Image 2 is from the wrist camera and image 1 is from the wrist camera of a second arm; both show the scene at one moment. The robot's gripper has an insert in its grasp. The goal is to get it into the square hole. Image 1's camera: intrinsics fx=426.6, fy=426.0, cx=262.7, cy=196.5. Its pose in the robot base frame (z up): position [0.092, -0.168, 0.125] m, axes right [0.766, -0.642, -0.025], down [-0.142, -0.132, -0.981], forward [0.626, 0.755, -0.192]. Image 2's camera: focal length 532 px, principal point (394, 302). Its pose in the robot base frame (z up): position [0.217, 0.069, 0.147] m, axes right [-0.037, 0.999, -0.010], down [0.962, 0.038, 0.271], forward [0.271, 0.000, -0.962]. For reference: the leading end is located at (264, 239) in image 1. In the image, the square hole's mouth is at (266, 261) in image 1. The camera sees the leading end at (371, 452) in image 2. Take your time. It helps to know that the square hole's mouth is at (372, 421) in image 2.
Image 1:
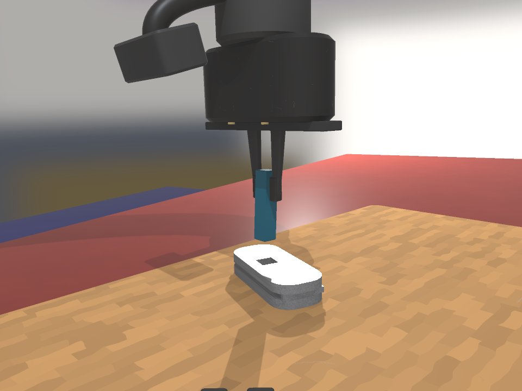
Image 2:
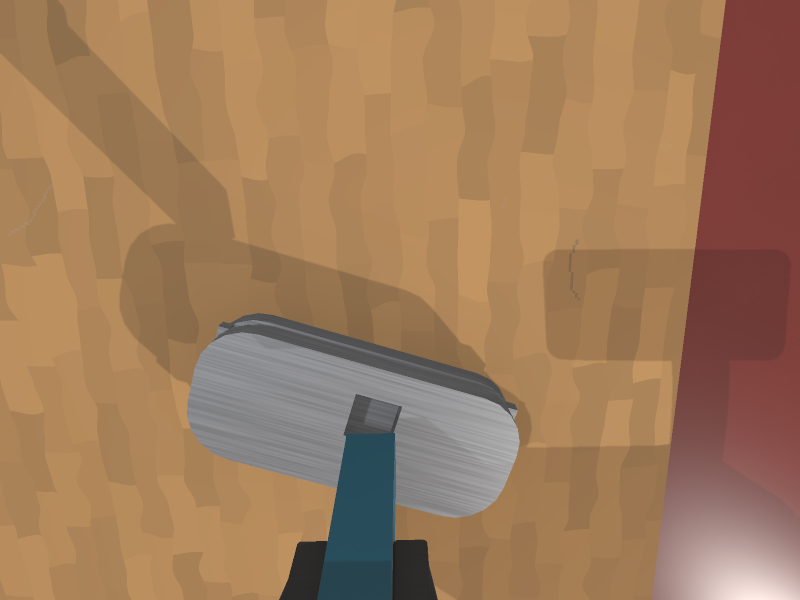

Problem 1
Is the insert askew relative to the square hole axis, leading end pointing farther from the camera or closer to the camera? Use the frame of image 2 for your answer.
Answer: Closer

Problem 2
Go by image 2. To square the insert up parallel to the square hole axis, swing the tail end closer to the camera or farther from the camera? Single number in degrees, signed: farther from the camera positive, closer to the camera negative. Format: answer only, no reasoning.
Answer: -3

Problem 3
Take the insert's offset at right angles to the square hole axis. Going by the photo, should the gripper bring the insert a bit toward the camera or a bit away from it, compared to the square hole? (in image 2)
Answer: A bit away from the camera, 1 mm.

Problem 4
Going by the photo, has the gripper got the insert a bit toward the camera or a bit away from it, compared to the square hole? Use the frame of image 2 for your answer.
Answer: A bit toward the camera, 1 mm.

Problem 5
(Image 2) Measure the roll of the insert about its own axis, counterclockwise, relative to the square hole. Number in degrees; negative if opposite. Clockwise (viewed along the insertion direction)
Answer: 18

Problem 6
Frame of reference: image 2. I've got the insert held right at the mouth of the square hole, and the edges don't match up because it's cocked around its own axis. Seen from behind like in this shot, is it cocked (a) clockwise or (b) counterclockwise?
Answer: b
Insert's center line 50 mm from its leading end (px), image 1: (266, 172)
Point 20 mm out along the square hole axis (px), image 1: (266, 235)
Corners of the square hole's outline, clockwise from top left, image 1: (255, 260), (270, 257), (278, 262), (262, 265)
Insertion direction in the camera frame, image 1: [0.02, 0.98, 0.19]
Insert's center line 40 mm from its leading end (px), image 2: (358, 594)
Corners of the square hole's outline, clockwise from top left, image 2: (355, 393), (402, 406), (388, 447), (343, 435)
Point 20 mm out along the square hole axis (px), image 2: (368, 462)
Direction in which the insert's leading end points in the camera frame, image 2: [0.02, -0.33, 0.94]
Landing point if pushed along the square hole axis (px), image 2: (375, 418)
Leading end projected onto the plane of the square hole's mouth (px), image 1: (265, 261)

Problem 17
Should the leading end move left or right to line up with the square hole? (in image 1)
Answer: Right
